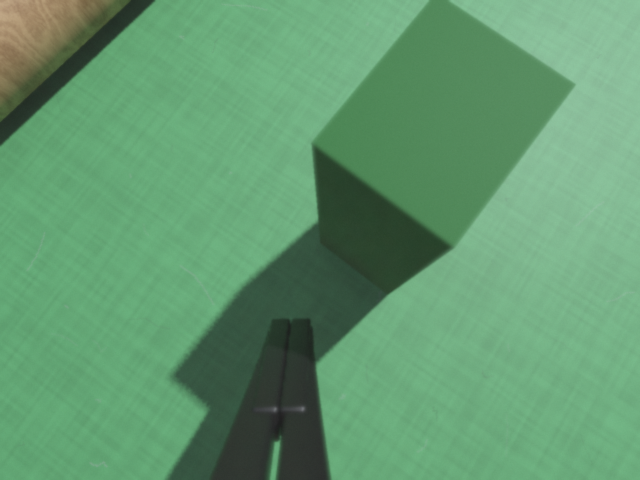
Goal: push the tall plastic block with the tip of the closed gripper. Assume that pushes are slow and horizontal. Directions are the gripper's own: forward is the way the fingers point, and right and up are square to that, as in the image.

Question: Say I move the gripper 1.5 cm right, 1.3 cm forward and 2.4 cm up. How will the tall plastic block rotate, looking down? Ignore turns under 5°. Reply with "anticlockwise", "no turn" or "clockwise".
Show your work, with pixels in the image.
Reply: The push goes from [291, 331] to [343, 230].
In the image, it goes mostly up.
The center of mass is at [404, 190]. Projected to the push's height, it's at [396, 206].
The push's line passes left of the center of mass.
Pushing up, left of the center of mass, turns it clockwise.
Answer: clockwise
